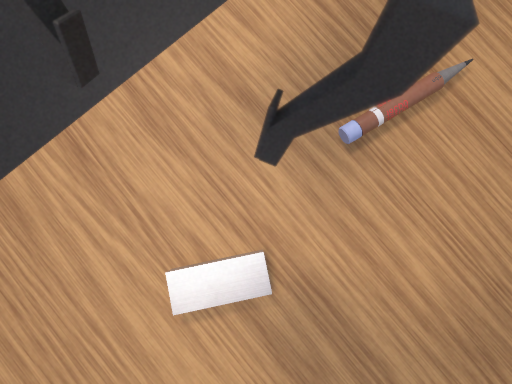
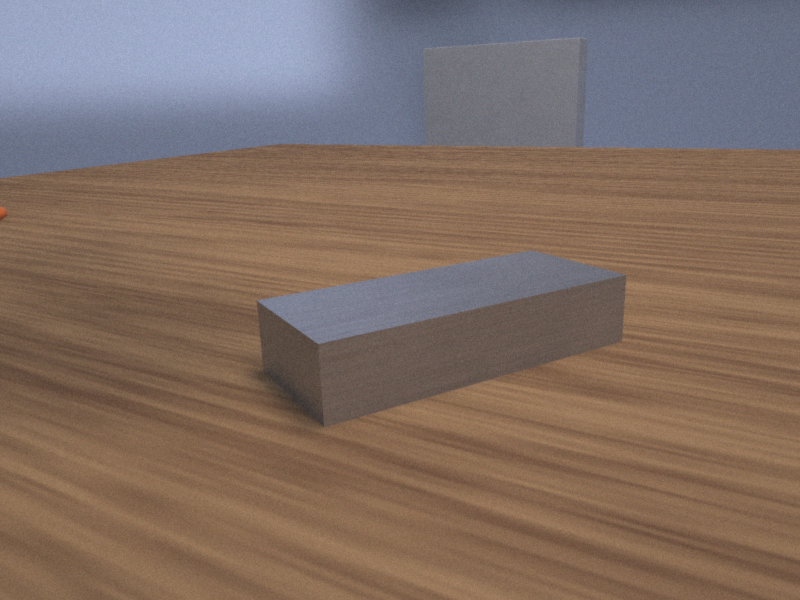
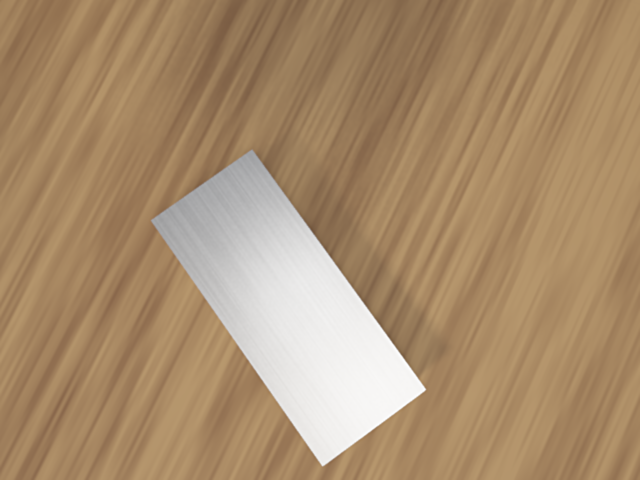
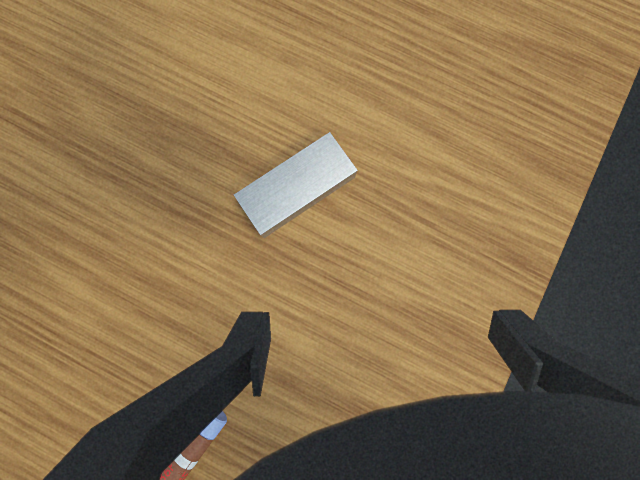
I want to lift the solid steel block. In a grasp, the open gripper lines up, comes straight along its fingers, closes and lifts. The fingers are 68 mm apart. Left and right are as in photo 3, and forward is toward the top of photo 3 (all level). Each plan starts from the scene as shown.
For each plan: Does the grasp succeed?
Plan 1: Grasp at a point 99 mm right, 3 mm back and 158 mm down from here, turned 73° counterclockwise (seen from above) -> No.
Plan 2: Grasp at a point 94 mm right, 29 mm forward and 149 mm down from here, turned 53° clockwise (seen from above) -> Yes.
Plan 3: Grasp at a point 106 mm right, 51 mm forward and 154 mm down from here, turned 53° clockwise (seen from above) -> No.
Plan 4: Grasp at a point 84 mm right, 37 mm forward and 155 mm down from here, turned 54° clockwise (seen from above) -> Yes.
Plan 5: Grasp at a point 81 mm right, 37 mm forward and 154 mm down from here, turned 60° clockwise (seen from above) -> Yes.
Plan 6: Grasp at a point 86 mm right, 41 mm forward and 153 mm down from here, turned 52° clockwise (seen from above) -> Yes.
